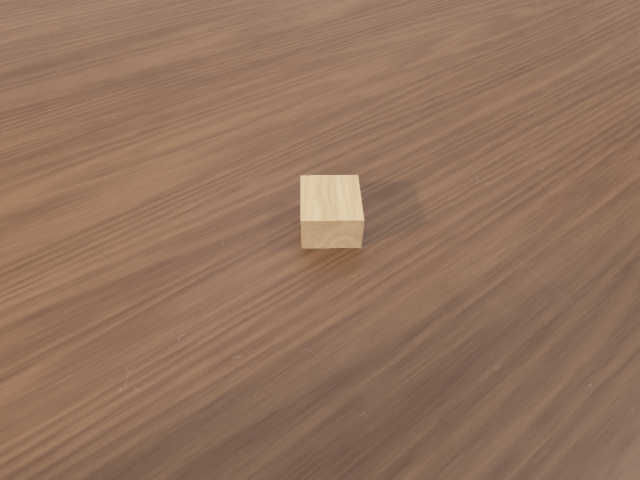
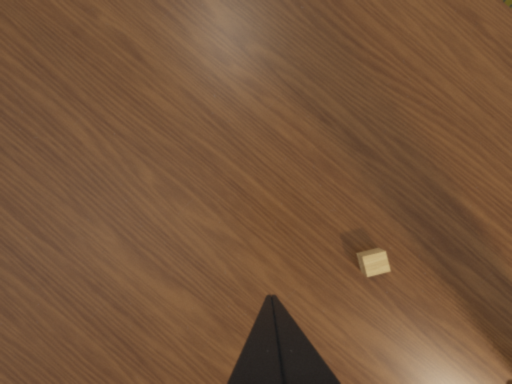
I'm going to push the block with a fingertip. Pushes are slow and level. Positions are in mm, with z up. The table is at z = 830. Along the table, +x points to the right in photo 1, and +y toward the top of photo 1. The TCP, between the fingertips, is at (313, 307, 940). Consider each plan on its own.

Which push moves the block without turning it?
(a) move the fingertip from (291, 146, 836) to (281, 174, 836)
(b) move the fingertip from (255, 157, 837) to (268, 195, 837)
(a)

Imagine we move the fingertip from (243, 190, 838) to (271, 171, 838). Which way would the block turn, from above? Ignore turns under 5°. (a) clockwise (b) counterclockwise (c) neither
b

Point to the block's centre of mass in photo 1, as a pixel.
(330, 210)

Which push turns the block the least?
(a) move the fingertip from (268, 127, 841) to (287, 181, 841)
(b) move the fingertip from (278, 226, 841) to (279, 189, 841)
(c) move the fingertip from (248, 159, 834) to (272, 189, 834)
(b)

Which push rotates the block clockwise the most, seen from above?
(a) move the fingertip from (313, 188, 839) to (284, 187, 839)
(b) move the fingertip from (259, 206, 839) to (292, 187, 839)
(b)
